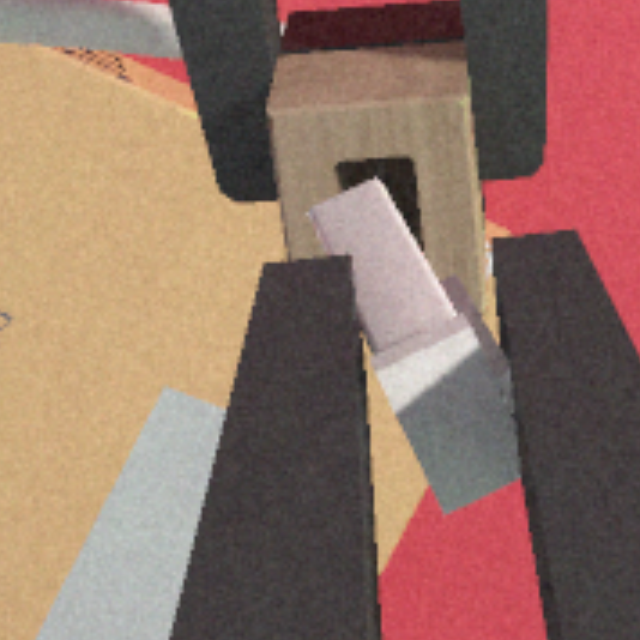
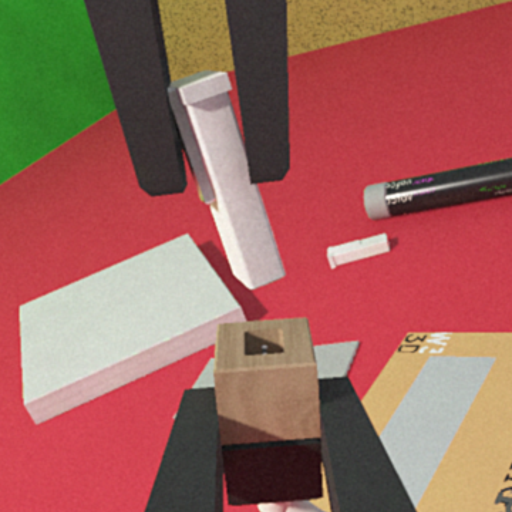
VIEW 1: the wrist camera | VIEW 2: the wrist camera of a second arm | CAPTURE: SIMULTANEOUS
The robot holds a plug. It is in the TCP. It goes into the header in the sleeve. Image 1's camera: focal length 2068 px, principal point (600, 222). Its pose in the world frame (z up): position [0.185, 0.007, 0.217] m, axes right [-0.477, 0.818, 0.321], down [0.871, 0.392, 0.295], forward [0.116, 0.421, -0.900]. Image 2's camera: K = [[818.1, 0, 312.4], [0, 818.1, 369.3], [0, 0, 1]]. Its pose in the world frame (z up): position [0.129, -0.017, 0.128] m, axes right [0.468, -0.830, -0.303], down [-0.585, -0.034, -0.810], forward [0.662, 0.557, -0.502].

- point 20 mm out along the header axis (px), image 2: (253, 212)
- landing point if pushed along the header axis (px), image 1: (373, 180)
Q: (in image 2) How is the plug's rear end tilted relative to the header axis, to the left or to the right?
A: left
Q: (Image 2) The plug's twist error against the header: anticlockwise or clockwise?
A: The twist error is anticlockwise.
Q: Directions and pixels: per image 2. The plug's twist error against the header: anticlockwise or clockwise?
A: The twist error is anticlockwise.
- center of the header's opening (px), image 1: (379, 217)
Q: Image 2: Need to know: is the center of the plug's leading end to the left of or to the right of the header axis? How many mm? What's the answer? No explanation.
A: right, 0.2 mm
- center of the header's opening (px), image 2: (263, 341)
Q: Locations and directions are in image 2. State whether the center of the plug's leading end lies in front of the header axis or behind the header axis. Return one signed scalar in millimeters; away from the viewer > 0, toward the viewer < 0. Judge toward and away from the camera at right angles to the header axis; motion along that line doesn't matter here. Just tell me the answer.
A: -3.0
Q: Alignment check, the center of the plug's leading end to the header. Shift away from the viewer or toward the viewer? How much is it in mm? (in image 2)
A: away, 3.0 mm
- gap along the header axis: 11.5 mm
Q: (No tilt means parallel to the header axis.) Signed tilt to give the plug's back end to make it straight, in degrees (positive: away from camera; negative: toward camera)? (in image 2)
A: +2°
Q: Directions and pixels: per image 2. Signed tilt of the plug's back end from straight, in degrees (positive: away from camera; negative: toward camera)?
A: -2°
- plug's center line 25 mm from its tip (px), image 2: (201, 101)
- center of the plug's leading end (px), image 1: (366, 245)
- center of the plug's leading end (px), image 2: (259, 276)
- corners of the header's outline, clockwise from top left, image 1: (331, 161), (414, 155), (426, 270), (346, 277)
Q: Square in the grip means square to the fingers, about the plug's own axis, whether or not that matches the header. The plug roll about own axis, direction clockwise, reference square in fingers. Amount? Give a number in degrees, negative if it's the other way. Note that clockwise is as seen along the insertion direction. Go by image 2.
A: -17
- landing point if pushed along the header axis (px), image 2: (265, 349)
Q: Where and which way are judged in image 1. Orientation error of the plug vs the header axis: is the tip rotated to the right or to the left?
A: left
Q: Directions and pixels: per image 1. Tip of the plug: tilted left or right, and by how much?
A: Left by 13°
